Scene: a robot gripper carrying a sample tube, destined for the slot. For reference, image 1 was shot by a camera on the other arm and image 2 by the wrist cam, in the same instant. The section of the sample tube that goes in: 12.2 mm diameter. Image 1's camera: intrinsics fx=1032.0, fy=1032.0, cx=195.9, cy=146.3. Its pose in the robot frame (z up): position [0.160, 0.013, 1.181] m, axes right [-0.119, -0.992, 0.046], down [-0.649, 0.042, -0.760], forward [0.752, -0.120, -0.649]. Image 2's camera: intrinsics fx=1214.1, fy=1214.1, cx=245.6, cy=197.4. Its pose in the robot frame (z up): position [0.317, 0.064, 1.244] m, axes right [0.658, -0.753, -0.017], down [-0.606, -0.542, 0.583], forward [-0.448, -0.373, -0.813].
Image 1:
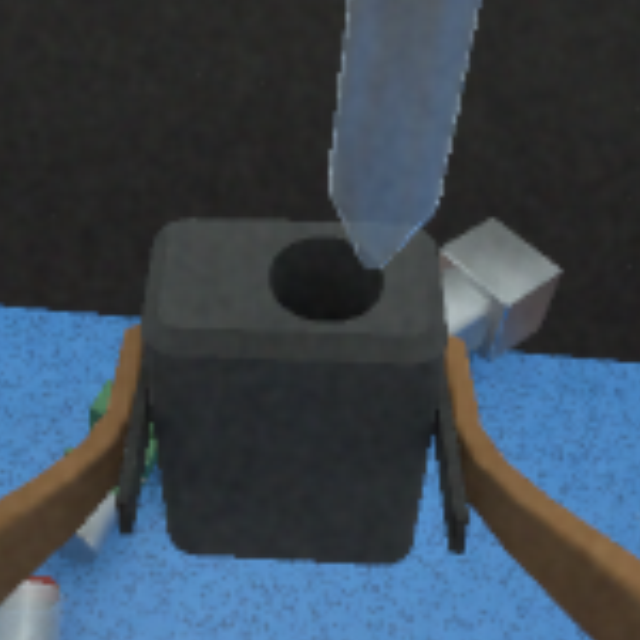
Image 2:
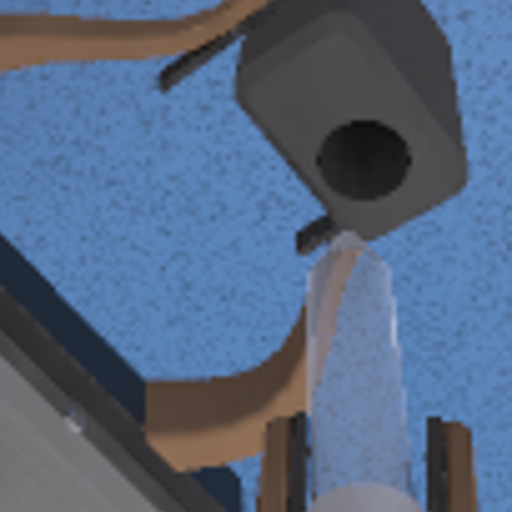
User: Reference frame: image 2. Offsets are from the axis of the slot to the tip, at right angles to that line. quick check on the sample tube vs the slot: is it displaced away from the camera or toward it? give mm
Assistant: away from the camera, 8 mm
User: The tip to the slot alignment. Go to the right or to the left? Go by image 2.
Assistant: right
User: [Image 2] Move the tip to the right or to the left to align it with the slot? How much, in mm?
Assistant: 3 mm right
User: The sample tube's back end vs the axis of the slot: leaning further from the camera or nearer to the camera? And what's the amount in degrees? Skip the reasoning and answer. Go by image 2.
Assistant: 2° further
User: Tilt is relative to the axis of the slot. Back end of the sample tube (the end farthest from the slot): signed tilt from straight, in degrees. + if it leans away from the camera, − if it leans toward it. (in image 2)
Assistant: 2°
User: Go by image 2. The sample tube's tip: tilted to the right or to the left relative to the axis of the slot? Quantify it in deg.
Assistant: 3° left
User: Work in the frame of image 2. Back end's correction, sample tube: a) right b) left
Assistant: b
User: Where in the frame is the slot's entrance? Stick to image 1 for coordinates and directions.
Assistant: (325, 277)
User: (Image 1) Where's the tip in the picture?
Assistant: (372, 260)
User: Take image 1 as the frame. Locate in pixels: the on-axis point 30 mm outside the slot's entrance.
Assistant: (334, 91)
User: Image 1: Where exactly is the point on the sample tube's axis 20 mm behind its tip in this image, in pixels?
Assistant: (393, 125)
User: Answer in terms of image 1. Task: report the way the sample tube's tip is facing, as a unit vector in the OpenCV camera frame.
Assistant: [0.00, 0.77, 0.64]
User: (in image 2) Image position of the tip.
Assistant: (346, 238)
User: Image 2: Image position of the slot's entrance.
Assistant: (363, 161)
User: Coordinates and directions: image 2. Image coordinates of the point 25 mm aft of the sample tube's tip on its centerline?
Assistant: (353, 342)
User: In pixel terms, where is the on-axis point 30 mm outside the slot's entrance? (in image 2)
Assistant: (364, 268)
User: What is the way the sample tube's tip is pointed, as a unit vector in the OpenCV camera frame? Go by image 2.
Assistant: [0.03, -0.55, 0.84]
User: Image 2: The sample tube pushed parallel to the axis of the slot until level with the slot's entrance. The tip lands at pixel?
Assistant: (347, 203)
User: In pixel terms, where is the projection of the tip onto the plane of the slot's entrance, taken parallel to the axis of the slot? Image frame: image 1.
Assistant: (367, 319)
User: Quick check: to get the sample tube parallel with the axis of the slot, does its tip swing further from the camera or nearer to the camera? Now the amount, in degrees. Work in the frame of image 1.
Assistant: 1° further
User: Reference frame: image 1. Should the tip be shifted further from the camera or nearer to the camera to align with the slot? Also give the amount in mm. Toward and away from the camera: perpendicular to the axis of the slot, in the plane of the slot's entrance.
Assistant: 6 mm further
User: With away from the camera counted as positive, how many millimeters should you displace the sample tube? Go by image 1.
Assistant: 6 mm
